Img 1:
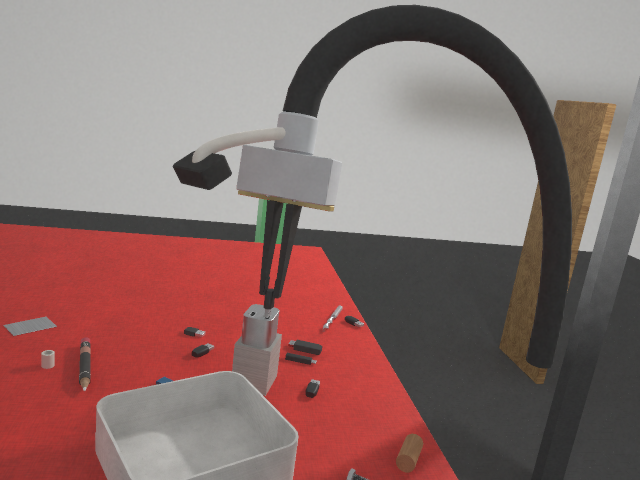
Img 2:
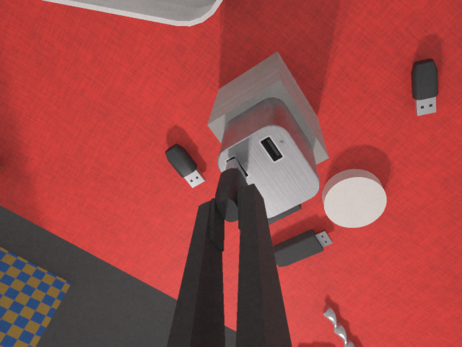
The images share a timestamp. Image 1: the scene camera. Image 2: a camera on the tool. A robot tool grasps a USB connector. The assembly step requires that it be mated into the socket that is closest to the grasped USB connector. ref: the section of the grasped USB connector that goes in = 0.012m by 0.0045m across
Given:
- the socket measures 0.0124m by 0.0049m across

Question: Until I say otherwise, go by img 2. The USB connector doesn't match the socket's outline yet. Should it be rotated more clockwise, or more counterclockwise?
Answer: It should be rotated more counterclockwise.
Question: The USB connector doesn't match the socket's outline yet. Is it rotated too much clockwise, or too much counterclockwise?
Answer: It's rotated too much clockwise.
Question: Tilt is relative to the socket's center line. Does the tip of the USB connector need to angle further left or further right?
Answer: Further left
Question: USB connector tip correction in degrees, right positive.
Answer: -2
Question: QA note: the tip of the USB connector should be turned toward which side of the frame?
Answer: Left
